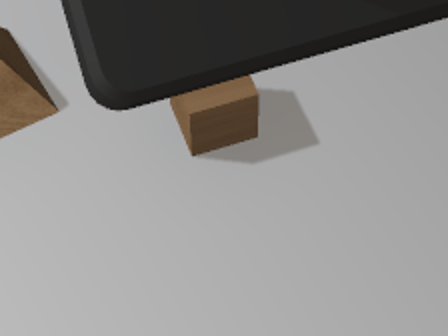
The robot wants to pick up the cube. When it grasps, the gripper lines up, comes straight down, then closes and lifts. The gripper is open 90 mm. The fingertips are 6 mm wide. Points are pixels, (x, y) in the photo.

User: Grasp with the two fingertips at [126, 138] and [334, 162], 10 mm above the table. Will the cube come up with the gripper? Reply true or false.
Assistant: false
